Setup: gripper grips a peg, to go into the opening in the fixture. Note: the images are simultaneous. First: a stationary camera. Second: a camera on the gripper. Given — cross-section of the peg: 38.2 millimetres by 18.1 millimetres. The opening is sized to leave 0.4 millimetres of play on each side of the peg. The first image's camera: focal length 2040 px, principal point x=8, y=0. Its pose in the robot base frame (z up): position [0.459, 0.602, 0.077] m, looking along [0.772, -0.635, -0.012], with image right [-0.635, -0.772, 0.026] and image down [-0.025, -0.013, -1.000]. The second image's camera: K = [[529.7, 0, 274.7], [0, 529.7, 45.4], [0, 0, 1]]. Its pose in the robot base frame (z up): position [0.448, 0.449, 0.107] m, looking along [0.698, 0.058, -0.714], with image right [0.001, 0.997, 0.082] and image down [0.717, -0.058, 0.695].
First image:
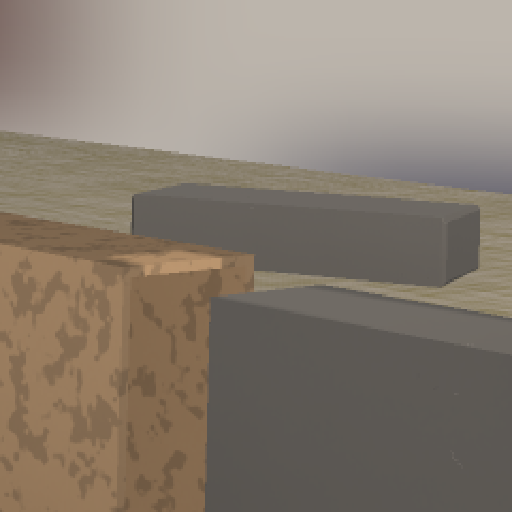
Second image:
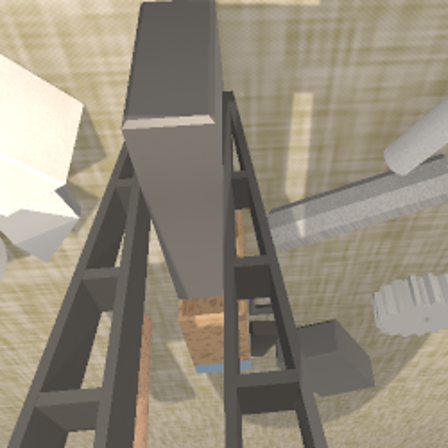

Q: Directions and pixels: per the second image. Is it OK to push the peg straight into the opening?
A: Yes. It's lined up and straight, so guide it straight in.
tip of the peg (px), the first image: x=255, y=458
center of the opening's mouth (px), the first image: x=185, y=437
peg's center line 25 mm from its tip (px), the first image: x=431, y=505
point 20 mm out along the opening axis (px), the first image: x=314, y=472
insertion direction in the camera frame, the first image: [-0.63, -0.03, 0.77]
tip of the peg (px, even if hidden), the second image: x=209, y=239
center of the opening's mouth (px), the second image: x=211, y=254
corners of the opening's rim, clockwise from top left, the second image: x=186, y=205, x=237, y=201, x=240, y=311, x=181, y=316
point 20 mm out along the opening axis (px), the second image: x=206, y=227
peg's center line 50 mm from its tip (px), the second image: x=192, y=153
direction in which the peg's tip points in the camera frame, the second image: [0.00, 0.72, 0.70]
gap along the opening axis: 11.2 mm
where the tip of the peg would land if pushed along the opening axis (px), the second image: x=211, y=254
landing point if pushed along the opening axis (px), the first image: x=185, y=438
